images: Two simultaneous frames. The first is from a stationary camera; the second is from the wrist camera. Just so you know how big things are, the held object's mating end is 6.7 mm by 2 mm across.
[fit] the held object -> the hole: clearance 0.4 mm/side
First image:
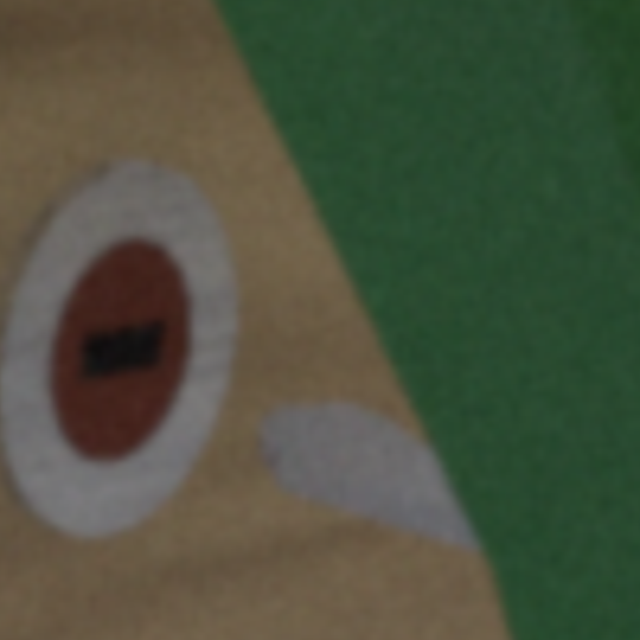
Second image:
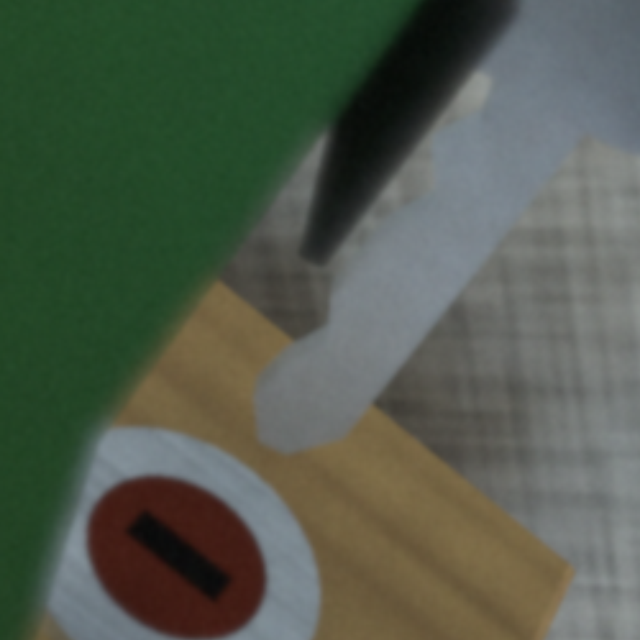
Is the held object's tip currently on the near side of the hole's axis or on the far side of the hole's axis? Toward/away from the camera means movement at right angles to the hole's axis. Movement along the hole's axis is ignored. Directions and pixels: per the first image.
far side

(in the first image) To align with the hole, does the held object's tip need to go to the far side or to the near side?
near side

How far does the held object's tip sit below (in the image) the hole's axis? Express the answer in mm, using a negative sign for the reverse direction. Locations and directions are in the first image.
2.4

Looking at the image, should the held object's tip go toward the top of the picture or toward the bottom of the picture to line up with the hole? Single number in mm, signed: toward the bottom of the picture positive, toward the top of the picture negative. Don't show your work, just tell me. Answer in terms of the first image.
-2.4
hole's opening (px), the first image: [121, 350]

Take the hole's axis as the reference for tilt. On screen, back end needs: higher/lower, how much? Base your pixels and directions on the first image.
Higher, 3°

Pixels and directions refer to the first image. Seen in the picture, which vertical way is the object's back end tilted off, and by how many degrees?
Down, 3°
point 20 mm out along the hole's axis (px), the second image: [337, 361]
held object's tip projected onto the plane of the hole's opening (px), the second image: [196, 533]

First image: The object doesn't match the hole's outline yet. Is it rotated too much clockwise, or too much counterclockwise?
It's rotated too much counterclockwise.

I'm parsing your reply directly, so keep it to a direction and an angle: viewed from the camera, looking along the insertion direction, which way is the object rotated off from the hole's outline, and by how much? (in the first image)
counterclockwise 21°
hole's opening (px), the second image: [179, 555]
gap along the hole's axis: 10.3 mm
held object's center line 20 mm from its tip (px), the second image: [444, 216]
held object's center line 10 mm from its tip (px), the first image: [425, 478]
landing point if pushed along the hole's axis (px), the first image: [119, 395]
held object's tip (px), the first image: [270, 431]
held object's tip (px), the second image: [274, 437]

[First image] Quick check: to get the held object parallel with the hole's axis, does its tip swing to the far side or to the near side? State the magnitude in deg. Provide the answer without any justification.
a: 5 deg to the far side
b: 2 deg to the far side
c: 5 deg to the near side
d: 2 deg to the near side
b
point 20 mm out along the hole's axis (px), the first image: [422, 420]
